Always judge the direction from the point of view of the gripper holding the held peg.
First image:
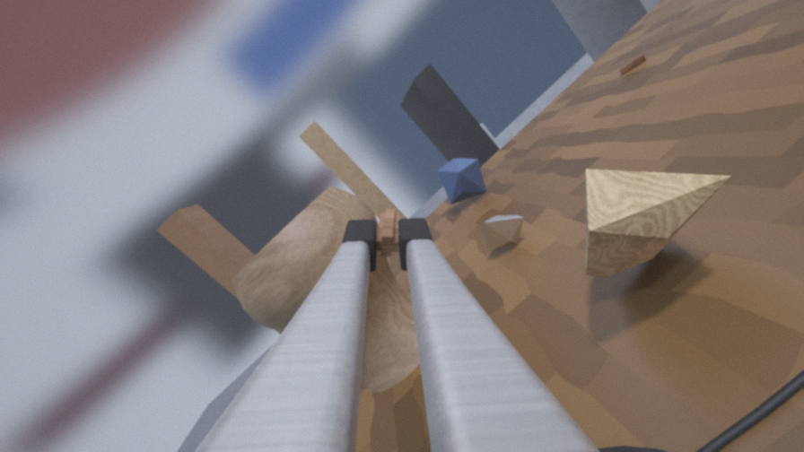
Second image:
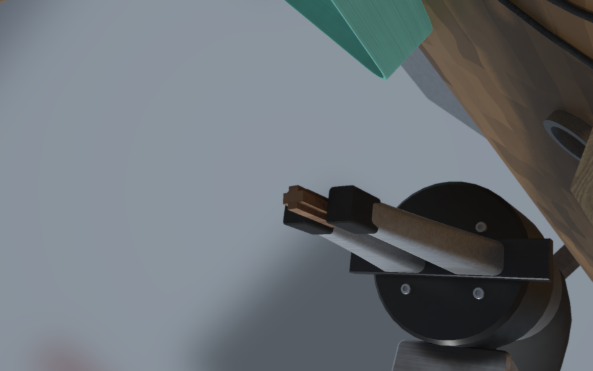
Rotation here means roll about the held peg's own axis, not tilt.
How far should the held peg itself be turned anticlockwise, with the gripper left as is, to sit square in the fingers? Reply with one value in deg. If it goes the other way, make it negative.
5
